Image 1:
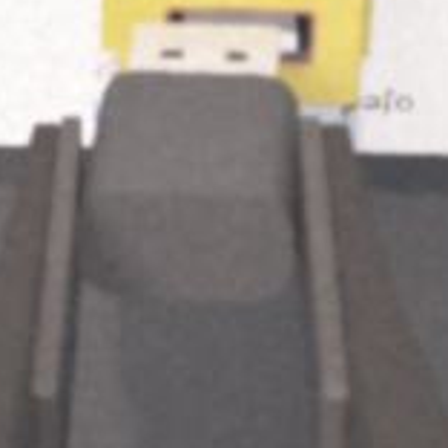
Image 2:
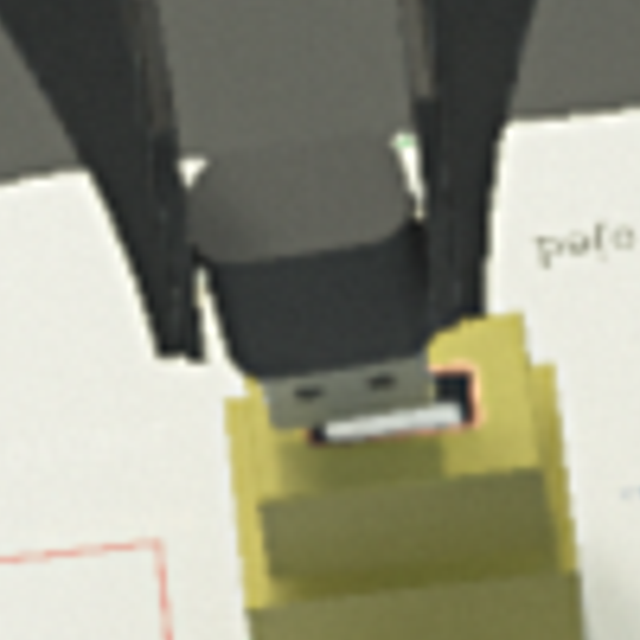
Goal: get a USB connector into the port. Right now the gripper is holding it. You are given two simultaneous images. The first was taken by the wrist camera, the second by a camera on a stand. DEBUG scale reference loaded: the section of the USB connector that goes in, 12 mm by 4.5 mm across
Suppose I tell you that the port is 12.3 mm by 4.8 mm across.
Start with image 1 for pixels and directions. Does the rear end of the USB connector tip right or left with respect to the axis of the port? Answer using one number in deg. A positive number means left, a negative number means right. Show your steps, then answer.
Tip at (208, 47)
30 mm back along its center line: (184, 241)
If it were straight, that would be at (210, 243)
The difference has a component of 25.9 px left
At about 13.95 px/mm, that's 25.9 / 13.95 = 1.9 mm
Its rear end leans asin(1.9 / 30) = 4° that way, so its tip points right
Answer: 4
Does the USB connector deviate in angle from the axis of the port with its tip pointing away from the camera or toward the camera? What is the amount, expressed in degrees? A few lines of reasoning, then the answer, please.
Tip at (208, 47)
30 mm back along its center line: (184, 241)
If it were straight, that would be at (210, 243)
The difference has a component of 2.7 px toward the camera
At about 11.89 px/mm, that's 2.7 / 11.89 = 0.2 mm
Its rear end leans asin(0.2 / 30) = 0° that way
Answer: 0 degrees
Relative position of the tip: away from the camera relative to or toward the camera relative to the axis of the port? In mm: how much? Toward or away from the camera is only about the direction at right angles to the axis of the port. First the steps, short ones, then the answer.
Image 1: tip at (208, 47), port at (240, 36)
Image 2: tip at (351, 395), port at (390, 404)
Let g be the gap along the axis, d the offset away from image 1's camera, and s the offset to the right in image 1
s ≈ -2.8 mm
In image 1 it looks 0.8 mm out along the axis: 0.46 g + 0.89 d + 0.01 s = 0.8
In image 2 it looks 1.0 mm out along the axis: 0.45 g - 0.89 d + 0.04 s = 1.0
Solving: g = 2.1 mm, d = -0.2 mm
Answer: Toward, 0.2 mm
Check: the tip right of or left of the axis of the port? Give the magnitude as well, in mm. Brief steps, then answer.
Tip at (208, 47), port at (240, 36)
Gap along the axis ≈ 2.2 mm
Pushed straight in, it lands at (207, 35)
Its miss has a component of 32.6 px left
Scale that way ≈ 11.78 px/mm
Offset = 32.6 / 11.78 = 2.8 mm
Answer: Left, 2.8 mm
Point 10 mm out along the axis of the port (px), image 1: (242, 94)
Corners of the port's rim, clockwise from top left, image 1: (168, 10), (313, 13), (311, 63), (167, 60)
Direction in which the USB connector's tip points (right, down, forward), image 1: [0.09, -0.43, 0.90]
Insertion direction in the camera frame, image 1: [0.03, -0.44, 0.90]
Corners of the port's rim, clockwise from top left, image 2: (303, 385), (471, 366), (478, 424), (310, 443)
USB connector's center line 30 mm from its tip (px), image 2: (299, 202)
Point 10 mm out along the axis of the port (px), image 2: (383, 341)
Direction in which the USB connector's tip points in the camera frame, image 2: [0.07, 0.45, 0.89]
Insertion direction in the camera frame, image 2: [0.01, 0.45, 0.89]
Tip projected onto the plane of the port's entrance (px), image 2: (352, 408)
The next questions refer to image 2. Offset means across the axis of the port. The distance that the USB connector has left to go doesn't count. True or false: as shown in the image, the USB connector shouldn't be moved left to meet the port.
True
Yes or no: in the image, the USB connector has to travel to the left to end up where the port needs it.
No
